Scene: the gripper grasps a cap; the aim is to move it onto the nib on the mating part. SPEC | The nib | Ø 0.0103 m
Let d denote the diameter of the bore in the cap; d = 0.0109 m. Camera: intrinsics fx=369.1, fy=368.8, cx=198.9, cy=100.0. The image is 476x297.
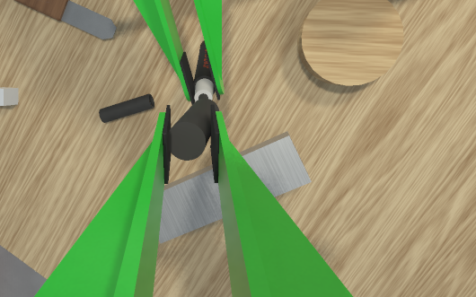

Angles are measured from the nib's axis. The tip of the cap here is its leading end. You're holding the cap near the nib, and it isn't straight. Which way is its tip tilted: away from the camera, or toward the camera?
away
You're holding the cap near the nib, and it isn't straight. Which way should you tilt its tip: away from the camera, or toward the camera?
toward
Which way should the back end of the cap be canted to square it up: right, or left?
It should be canted right.
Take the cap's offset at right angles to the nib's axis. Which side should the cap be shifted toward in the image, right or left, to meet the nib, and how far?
Left, 1.6 mm
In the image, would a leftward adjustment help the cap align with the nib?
Yes
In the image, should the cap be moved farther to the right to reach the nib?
No
